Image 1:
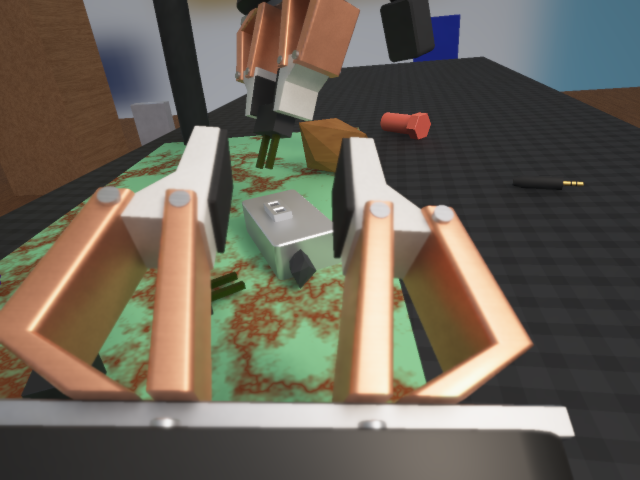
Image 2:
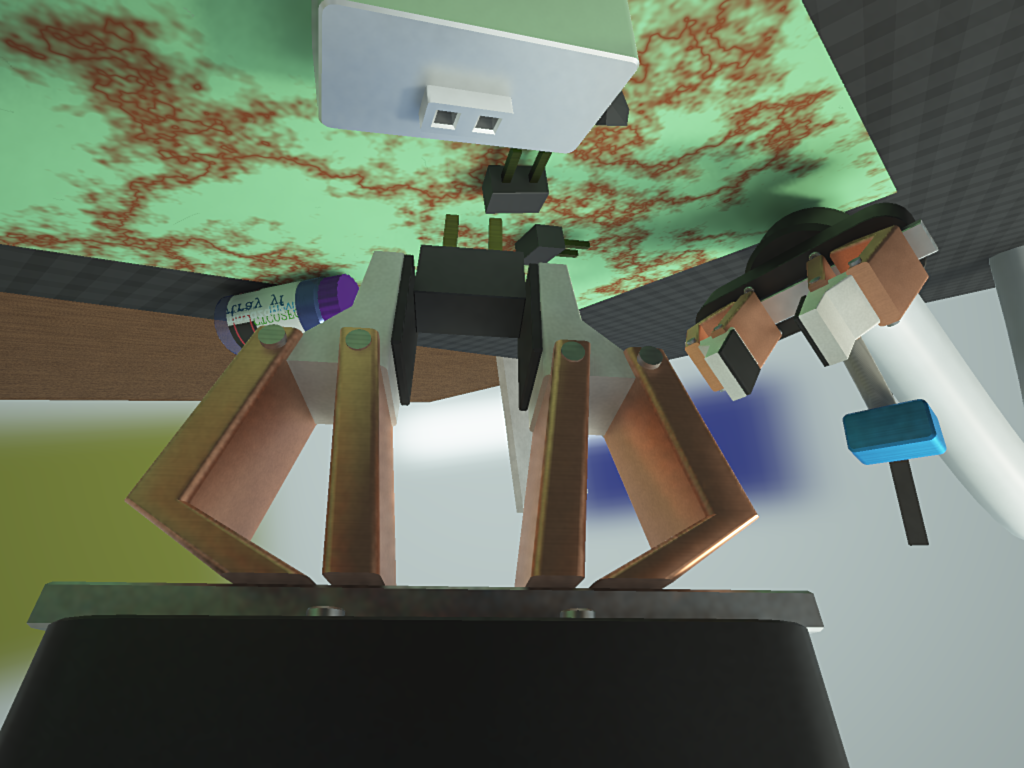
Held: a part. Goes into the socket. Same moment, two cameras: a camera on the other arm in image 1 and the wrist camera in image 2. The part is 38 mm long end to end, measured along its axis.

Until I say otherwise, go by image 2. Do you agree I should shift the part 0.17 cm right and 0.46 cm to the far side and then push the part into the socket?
Not yet. That move goes the wrong way. Swing the part's tail end 6° right and 31° to the far side, pivoting on its tip. Turn it 13° clockwise, as seen from its tail end. Move the part 0.17 cm right and 0.46 cm to the near side. Then push it straight in.
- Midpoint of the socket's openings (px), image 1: [277, 206]
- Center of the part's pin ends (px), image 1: [263, 168]
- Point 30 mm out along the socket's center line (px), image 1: [270, 162]
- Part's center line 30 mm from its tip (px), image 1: [274, 121]
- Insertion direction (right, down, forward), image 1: [0.09, 0.89, 0.45]
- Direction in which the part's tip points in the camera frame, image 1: [-0.23, 0.97, 0.02]
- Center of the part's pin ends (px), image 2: [473, 221]
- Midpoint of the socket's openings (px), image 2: [466, 122]
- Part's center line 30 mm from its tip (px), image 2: [470, 292]
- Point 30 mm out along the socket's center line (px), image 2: [480, 223]
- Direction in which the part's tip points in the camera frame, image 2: [-0.02, -0.77, 0.63]
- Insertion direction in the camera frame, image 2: [-0.13, -0.98, 0.14]
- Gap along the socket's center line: 2.70 cm
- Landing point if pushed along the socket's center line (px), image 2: [462, 133]
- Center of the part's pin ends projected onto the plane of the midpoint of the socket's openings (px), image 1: [270, 208]
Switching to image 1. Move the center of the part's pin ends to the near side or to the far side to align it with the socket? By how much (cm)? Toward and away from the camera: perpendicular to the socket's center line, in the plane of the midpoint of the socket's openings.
Far side, 0.12 cm
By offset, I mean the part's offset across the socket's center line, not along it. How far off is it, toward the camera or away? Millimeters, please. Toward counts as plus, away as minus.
+1.2 mm
